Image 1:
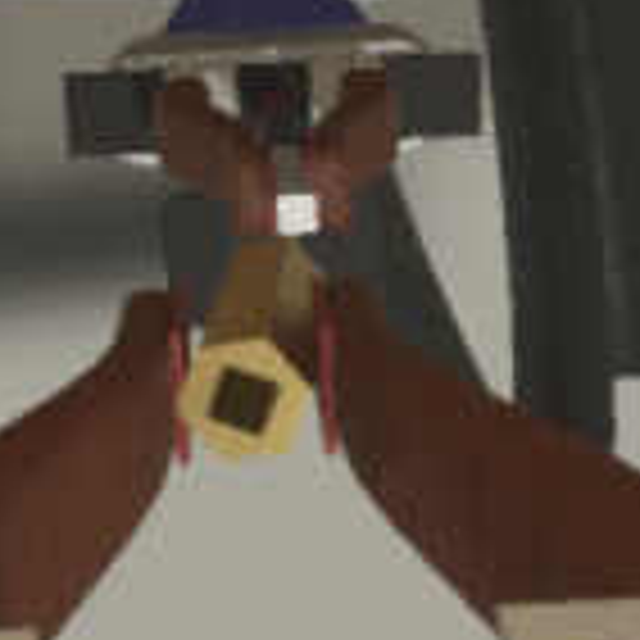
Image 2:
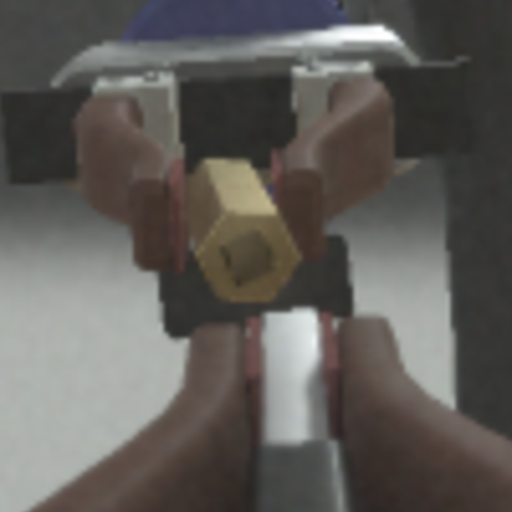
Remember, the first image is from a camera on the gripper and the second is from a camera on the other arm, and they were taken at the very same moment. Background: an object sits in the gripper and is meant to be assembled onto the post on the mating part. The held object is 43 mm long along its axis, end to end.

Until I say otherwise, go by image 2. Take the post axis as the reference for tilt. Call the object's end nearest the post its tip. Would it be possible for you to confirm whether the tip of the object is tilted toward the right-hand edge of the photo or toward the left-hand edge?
It is tilted toward the right-hand edge.
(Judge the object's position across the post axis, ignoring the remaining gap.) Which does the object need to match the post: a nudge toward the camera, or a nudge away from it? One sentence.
It needs a nudge away from the camera.
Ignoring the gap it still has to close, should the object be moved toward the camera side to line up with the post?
No
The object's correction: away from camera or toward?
Away from the camera.
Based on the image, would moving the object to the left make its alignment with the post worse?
Yes
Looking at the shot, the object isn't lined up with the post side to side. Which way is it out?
Left
